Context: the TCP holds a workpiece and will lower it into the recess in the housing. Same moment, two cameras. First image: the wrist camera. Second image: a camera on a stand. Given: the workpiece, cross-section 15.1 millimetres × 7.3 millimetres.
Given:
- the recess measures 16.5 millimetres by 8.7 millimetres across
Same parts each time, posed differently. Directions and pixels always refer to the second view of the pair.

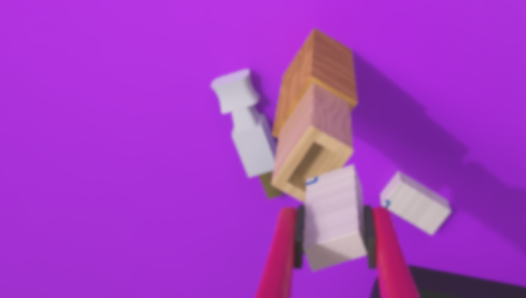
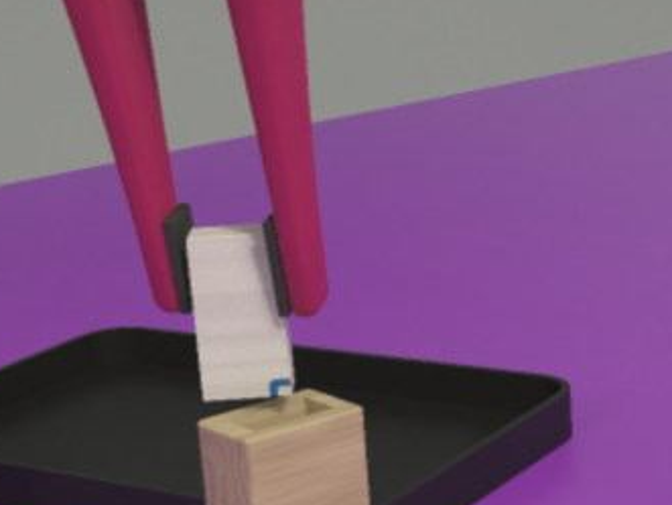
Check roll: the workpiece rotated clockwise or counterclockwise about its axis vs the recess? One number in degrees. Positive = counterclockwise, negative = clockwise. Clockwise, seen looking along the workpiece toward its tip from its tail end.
-38

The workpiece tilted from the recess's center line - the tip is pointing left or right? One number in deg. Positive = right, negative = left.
0

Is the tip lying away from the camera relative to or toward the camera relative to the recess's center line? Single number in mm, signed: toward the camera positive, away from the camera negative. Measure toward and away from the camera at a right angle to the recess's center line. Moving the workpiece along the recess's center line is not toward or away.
-5

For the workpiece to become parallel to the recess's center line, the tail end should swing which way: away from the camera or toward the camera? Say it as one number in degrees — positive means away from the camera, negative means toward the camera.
1

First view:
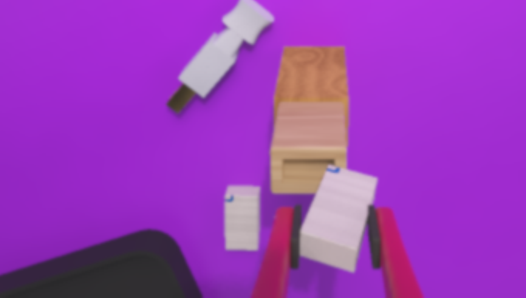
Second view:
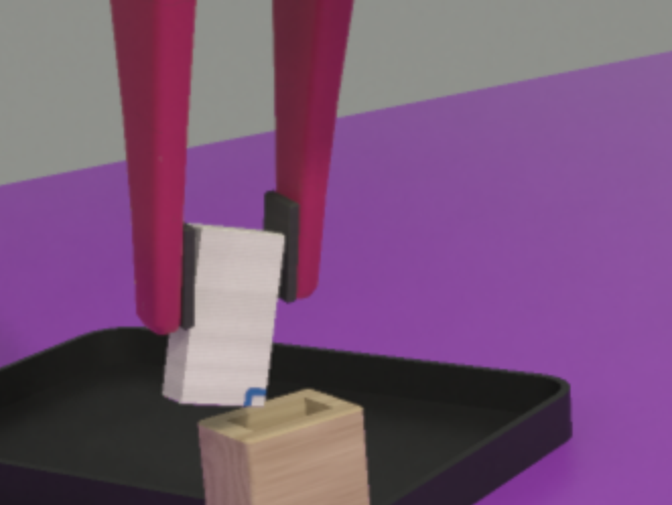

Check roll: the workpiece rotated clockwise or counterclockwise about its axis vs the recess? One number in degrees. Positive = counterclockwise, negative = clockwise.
-7

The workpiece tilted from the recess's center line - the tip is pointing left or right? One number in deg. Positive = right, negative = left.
-12

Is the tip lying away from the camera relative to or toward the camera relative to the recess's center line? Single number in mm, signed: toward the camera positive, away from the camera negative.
7

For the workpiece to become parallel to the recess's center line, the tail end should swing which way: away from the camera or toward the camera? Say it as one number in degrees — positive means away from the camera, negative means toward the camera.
-9

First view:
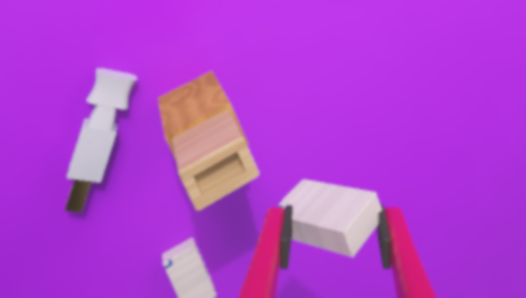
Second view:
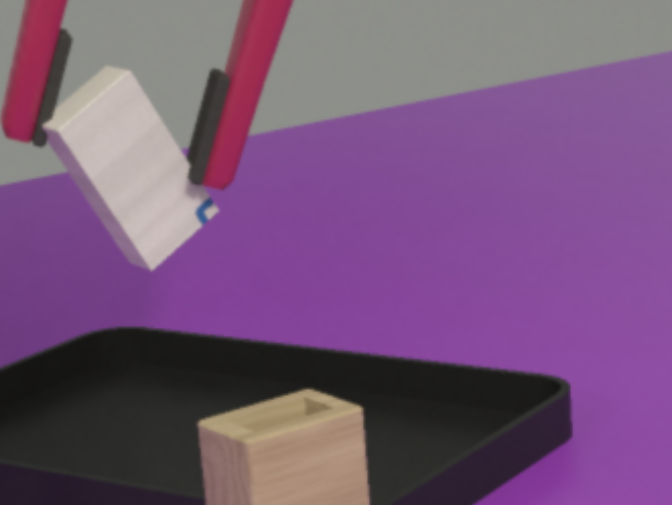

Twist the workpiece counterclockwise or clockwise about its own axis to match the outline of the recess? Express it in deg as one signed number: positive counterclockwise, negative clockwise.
2

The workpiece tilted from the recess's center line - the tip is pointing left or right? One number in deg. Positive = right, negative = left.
24

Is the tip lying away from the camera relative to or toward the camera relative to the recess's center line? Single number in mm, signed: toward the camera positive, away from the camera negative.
5

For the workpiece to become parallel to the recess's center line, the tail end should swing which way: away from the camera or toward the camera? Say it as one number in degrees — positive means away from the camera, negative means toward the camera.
17

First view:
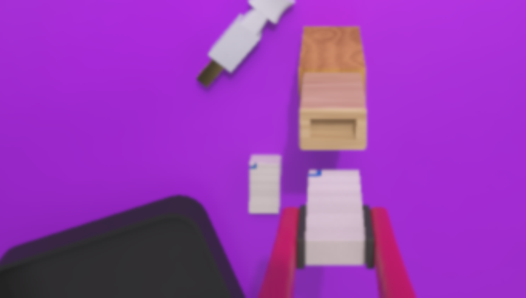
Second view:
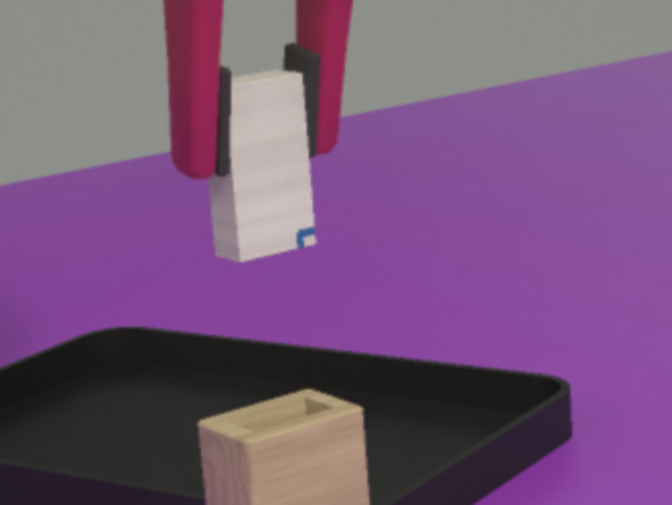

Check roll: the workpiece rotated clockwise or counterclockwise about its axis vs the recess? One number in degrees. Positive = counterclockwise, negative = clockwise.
0

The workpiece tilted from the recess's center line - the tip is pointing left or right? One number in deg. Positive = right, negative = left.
0

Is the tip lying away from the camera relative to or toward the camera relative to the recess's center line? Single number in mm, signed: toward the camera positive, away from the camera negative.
0

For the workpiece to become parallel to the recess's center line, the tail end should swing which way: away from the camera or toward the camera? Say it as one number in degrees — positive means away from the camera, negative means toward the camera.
0

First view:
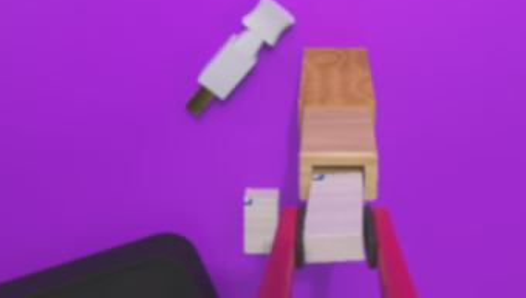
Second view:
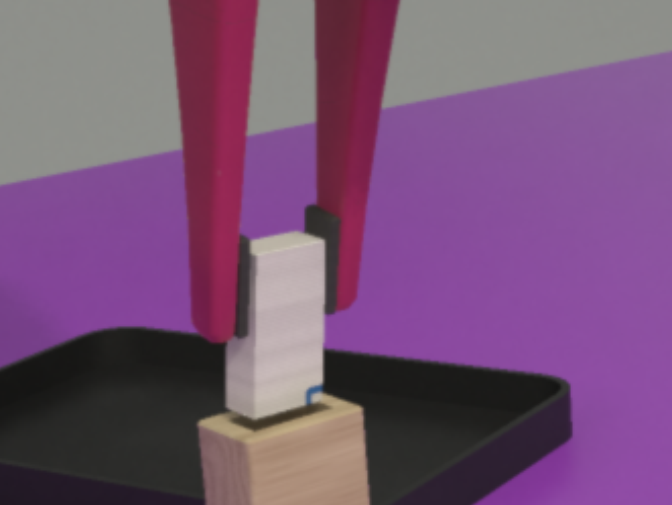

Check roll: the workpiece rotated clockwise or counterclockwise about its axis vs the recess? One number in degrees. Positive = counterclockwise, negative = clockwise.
6

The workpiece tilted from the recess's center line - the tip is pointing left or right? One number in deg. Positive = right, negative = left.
-6

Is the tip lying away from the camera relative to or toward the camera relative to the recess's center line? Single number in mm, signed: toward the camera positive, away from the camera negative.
-1

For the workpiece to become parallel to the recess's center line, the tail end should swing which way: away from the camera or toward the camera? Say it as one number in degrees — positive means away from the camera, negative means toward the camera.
2
